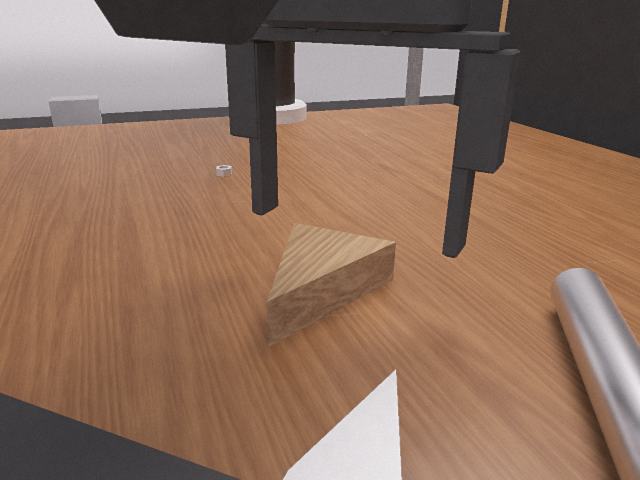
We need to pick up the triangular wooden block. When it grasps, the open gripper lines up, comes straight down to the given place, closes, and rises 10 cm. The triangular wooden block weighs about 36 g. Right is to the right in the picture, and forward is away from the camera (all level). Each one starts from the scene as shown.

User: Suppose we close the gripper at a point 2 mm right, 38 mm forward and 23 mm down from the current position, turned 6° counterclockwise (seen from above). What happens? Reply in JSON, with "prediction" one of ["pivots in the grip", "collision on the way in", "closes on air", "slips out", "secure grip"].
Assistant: {"prediction": "closes on air"}

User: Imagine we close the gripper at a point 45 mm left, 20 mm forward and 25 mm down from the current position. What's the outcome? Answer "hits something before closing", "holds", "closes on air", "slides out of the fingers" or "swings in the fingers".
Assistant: hits something before closing

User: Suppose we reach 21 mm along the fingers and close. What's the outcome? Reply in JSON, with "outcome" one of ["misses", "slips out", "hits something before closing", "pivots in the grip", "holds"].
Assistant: {"outcome": "holds"}

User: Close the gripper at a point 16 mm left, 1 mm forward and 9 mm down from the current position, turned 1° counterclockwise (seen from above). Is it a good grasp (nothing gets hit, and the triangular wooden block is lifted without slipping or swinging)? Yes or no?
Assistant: No

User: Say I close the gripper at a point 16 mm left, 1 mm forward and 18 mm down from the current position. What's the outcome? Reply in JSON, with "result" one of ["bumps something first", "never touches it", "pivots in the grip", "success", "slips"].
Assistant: {"result": "success"}

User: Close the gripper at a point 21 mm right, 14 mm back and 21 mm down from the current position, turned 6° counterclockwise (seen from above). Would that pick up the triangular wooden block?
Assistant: No.

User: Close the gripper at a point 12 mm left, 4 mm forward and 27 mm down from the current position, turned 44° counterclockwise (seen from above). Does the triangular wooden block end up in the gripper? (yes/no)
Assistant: yes

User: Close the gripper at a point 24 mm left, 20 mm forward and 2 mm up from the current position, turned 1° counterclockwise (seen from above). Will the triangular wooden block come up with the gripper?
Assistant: No.

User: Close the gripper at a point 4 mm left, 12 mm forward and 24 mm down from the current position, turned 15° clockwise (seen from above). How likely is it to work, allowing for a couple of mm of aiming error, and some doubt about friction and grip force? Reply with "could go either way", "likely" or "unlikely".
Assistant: likely

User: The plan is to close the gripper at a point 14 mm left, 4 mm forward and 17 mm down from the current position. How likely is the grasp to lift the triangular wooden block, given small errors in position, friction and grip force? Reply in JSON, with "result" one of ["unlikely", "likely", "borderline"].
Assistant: {"result": "likely"}
